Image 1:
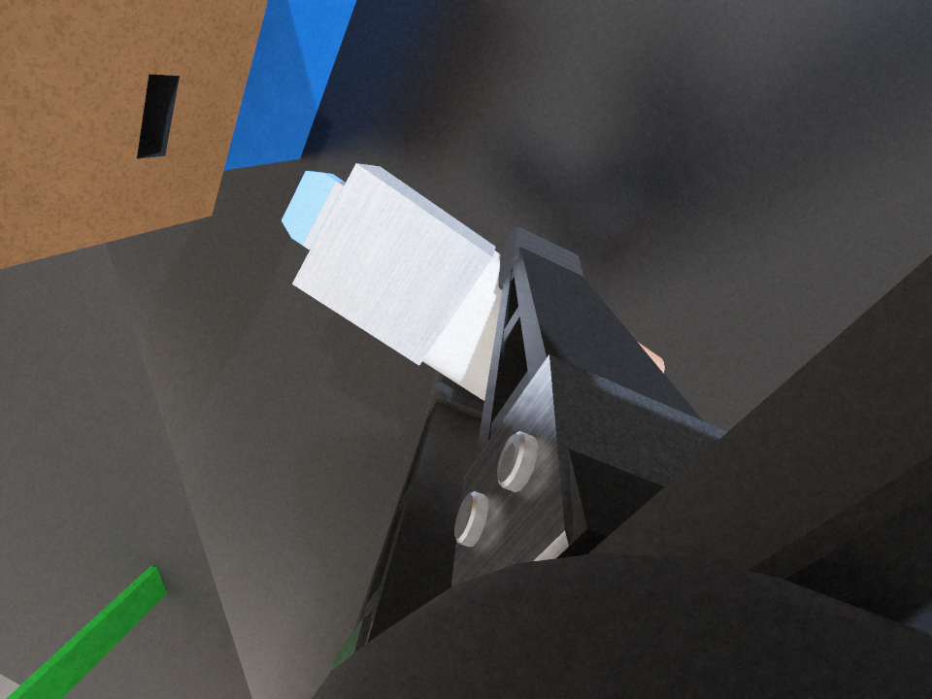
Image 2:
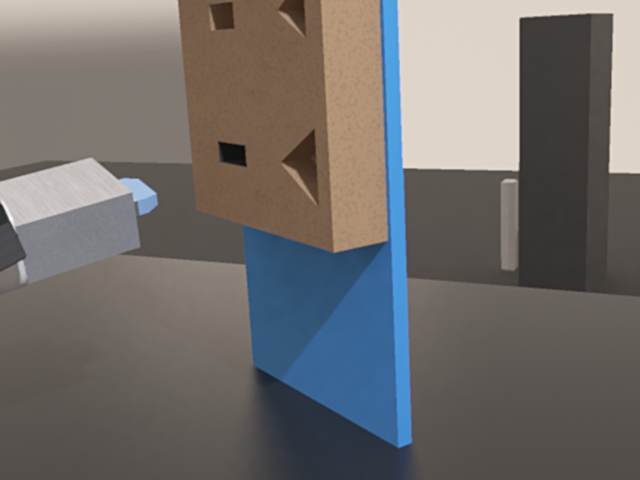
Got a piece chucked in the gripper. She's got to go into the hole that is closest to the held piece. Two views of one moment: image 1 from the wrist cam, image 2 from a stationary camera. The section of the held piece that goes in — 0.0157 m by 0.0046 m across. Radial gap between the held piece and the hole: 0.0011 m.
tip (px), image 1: (296, 195)
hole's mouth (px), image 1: (157, 118)
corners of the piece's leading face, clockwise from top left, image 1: (305, 170), (312, 171), (288, 219), (281, 220)
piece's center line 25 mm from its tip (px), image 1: (395, 262)
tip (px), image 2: (147, 191)
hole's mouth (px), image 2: (232, 153)
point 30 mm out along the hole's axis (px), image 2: (140, 166)
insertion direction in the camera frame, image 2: [0.83, -0.17, 0.54]
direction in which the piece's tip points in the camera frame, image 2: [0.81, -0.30, 0.50]
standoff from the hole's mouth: 28.9 mm
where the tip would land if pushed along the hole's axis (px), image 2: (235, 178)
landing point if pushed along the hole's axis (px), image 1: (189, 113)
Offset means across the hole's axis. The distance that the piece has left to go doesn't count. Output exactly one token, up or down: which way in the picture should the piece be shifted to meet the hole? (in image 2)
up
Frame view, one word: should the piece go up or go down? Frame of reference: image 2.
up
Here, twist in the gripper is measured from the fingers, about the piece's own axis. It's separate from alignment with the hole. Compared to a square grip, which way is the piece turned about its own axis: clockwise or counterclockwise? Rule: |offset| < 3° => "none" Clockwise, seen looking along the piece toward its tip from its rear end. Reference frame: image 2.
clockwise
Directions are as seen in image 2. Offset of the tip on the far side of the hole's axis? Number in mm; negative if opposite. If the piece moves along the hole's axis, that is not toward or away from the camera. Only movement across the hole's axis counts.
0.3
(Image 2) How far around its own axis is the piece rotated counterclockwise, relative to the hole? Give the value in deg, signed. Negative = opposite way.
-15
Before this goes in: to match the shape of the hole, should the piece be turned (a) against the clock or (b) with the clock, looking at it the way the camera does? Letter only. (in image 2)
a
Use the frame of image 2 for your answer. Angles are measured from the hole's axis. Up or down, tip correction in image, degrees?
Down 8°
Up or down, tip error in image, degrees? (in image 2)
Up 8°
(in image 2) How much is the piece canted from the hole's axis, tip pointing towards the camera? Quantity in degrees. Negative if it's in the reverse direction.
1
